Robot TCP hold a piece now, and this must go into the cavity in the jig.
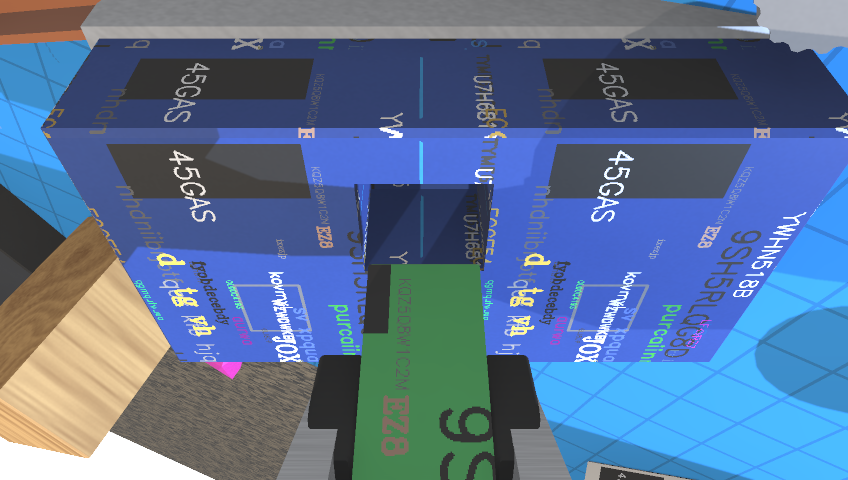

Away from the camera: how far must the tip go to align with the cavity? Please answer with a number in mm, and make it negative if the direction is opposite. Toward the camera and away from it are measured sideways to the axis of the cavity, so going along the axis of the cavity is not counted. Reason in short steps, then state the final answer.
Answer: Tip at [423, 292], cavity at [424, 231]
Gap along the axis ≈ 13.0 mm
Pushed straight in, it lands at [423, 231]
Its miss has a component of 0.0 px farther from the camera
Scale that way ≈ 3.92 px/mm
Offset = 0.0 / 3.92 = 0.0 mm
Answer: 0.0
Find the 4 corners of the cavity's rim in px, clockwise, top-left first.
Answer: [353, 184], [494, 184], [483, 271], [364, 271]
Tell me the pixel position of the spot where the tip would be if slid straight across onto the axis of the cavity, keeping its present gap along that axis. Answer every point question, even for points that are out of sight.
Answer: [424, 292]
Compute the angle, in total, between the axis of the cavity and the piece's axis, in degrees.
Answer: 0
